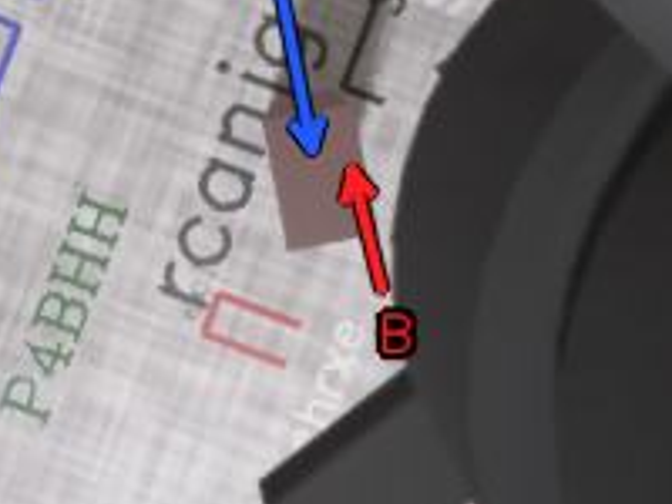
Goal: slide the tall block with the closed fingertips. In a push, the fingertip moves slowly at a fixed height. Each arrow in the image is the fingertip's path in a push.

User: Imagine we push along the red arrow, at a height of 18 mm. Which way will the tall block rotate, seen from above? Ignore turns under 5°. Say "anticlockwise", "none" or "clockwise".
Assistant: anticlockwise
